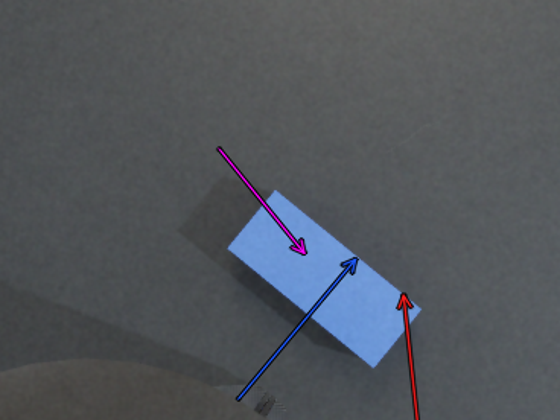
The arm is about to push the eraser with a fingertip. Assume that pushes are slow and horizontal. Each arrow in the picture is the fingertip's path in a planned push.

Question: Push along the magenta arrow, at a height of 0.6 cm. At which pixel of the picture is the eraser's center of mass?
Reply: (325, 278)

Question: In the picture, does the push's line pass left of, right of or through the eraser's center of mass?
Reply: Through it

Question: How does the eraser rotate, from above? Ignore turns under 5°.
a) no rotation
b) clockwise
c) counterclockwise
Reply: a
